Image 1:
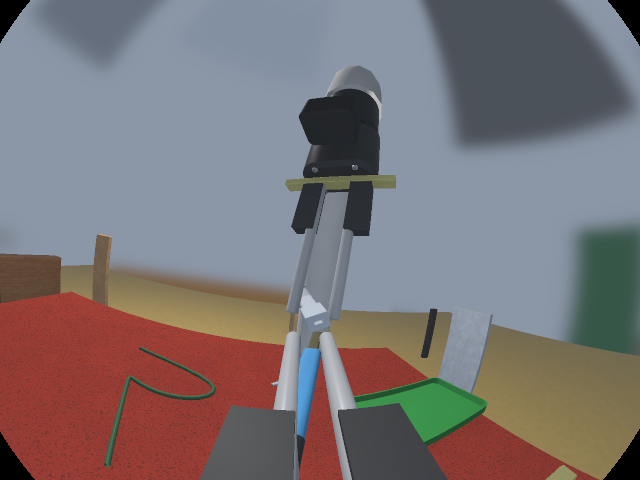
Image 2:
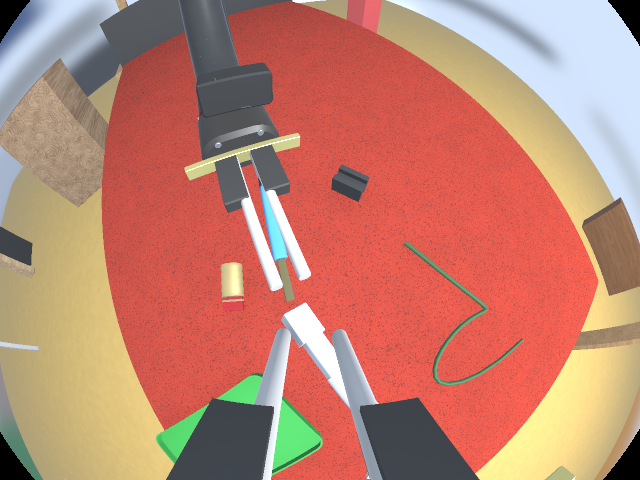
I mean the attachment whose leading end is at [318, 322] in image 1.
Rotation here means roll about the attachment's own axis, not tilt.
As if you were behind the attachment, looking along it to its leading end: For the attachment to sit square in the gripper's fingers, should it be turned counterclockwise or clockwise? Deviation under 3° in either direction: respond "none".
Counterclockwise
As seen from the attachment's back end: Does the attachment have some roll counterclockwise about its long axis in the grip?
No
